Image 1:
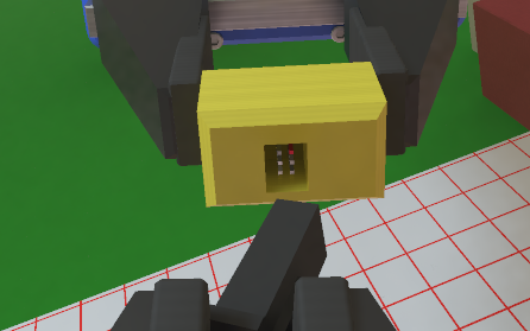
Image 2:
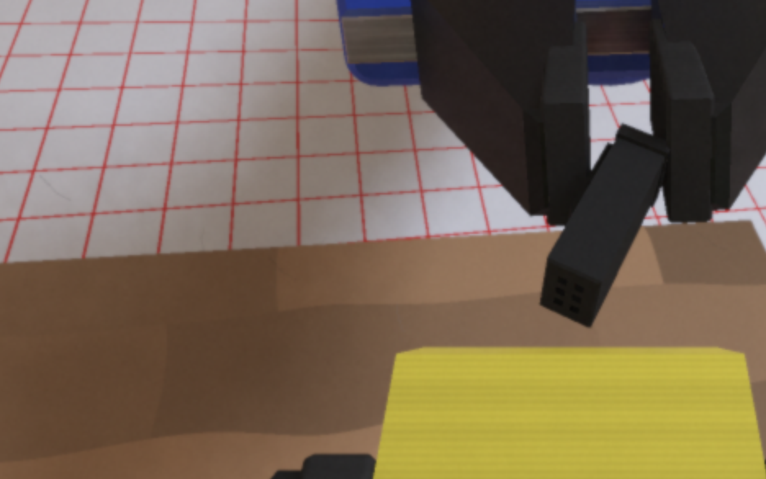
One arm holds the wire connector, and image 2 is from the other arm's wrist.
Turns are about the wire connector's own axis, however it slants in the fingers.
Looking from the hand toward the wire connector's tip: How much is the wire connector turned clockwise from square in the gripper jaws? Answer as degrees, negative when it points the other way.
-10.2
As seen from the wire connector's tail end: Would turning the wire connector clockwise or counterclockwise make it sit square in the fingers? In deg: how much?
clockwise, 10.2°
